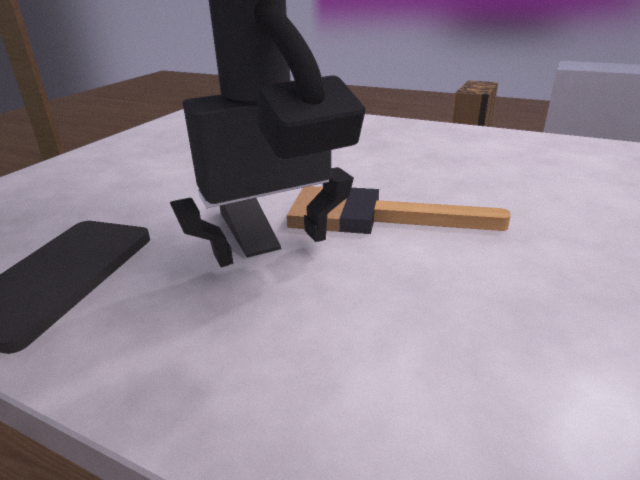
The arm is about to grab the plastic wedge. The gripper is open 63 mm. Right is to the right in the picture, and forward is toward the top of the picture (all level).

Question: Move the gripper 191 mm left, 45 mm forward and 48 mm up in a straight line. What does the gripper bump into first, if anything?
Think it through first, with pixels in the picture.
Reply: Path of the gripper's tip: (271, 246) to (26, 171)
Height above the table: 12 mm to 60 mm
Nothing is in the way.
Answer: Nothing
